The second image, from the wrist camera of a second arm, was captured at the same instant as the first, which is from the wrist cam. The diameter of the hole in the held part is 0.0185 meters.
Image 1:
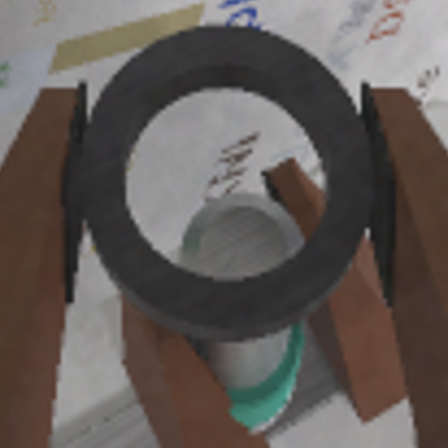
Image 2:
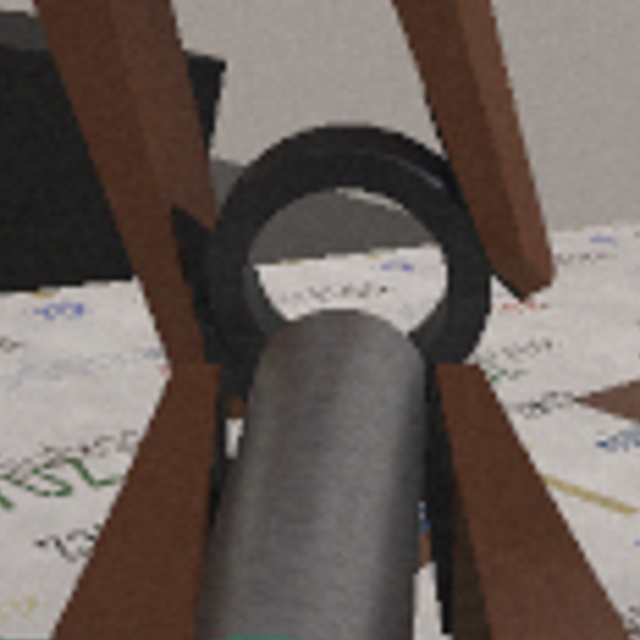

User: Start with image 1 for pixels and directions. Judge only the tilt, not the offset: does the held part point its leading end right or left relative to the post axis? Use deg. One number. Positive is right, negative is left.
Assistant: 0
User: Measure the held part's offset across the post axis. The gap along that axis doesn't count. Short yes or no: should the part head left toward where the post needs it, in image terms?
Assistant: No
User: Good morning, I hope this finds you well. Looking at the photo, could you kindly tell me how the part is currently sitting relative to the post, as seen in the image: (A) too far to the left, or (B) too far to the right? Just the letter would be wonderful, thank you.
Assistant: A
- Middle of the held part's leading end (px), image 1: [224, 187]
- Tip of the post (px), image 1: [243, 253]
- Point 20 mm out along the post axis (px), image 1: [248, 201]
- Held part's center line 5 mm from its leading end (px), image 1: [225, 172]
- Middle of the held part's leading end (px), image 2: [346, 286]
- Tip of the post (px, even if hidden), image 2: [344, 377]
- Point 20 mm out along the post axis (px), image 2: [362, 272]
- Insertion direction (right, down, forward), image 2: [-0.11, 0.20, -0.97]
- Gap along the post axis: 21 mm
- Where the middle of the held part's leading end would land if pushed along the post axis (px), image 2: [325, 397]
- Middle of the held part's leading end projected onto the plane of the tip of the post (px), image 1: [222, 243]
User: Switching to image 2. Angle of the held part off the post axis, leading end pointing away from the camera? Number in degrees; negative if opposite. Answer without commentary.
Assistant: +1
